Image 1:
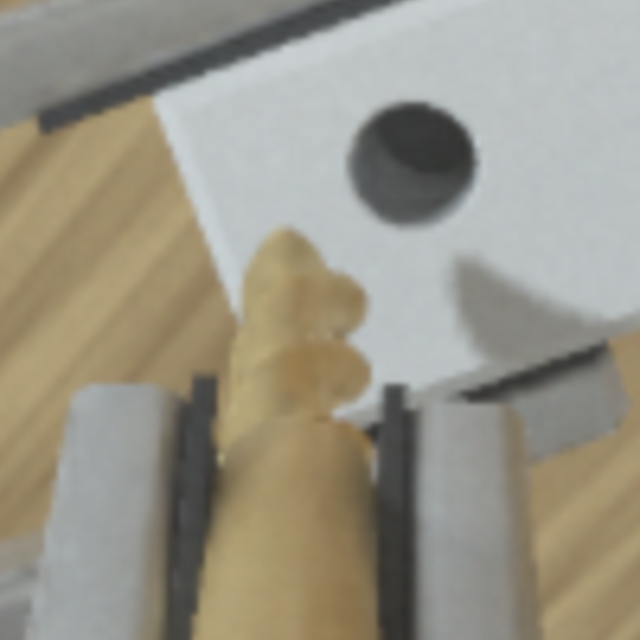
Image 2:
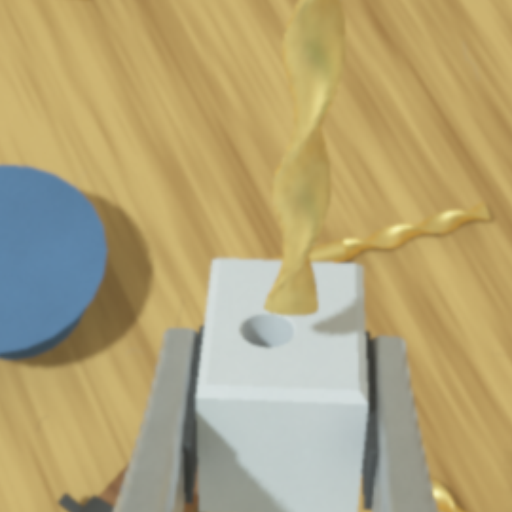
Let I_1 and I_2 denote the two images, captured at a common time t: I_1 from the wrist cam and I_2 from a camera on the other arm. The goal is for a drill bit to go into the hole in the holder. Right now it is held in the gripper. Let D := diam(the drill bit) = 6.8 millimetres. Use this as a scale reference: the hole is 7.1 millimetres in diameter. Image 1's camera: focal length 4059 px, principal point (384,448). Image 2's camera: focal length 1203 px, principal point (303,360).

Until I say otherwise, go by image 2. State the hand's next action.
Swing the drill bit's rear end 2° to the left and 3° nearer to the camera, pivoting on its leading end. Move the drill bit 2.8 mm to the left and 6.8 mm further from the camera. Then push it straight in.
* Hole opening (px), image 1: (414,166)
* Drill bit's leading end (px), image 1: (304,284)
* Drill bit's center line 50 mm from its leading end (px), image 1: (293,509)
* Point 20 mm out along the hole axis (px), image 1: (392,222)
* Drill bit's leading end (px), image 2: (290,308)
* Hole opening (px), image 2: (267,329)
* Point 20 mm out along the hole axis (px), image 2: (271,201)
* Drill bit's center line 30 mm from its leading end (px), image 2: (311,81)
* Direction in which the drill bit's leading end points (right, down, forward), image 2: [-0.08, 0.79, 0.61]
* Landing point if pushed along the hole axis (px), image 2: (288,364)
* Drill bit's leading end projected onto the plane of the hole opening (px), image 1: (317,256)
